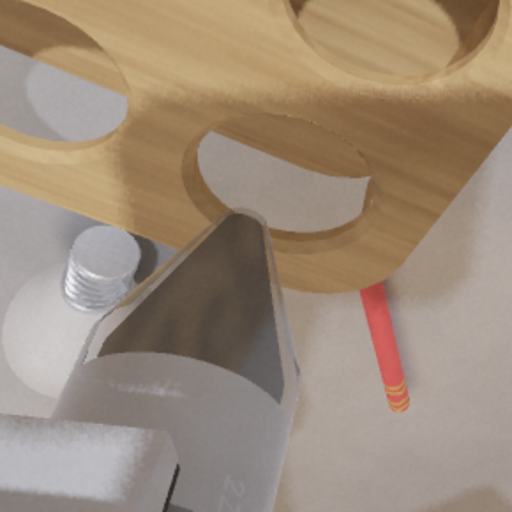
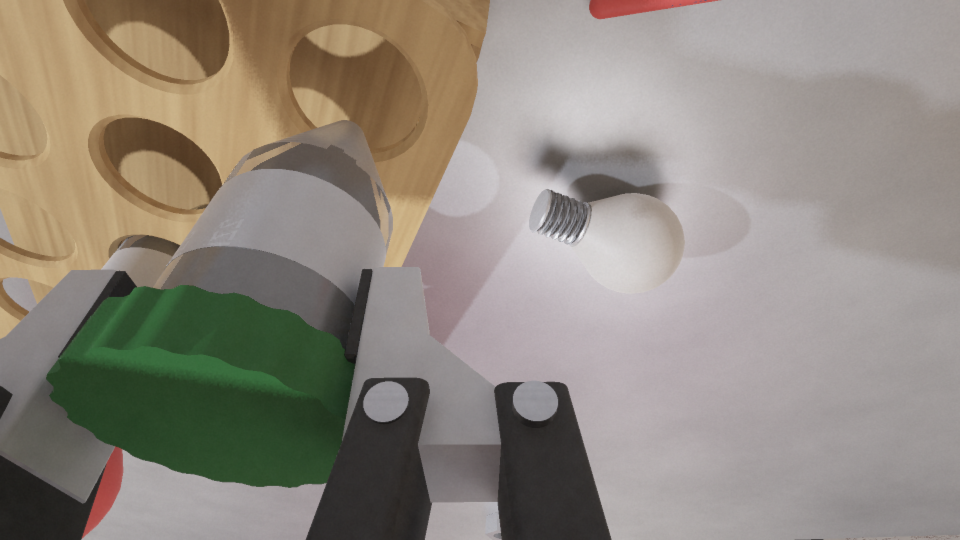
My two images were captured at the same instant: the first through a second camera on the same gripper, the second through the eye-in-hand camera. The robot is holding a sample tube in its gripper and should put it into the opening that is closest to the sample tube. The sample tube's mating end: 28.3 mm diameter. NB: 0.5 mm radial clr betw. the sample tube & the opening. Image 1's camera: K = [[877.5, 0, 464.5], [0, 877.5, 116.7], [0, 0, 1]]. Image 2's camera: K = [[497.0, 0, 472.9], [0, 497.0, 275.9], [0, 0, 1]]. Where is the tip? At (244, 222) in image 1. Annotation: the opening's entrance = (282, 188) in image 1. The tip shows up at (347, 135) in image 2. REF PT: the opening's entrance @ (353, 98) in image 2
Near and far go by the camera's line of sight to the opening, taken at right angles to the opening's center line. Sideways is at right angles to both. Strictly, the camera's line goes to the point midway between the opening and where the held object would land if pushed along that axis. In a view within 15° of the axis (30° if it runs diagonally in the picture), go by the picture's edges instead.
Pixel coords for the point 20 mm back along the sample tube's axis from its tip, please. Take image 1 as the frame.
(207, 332)

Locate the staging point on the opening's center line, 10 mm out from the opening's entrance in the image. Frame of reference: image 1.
(267, 236)

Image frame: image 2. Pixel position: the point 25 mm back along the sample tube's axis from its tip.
(313, 211)

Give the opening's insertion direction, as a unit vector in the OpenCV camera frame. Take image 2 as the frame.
[0.07, -0.73, 0.68]

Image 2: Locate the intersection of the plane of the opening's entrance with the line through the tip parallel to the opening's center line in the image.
(356, 116)

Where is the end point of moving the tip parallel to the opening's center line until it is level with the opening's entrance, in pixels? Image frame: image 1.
(257, 185)
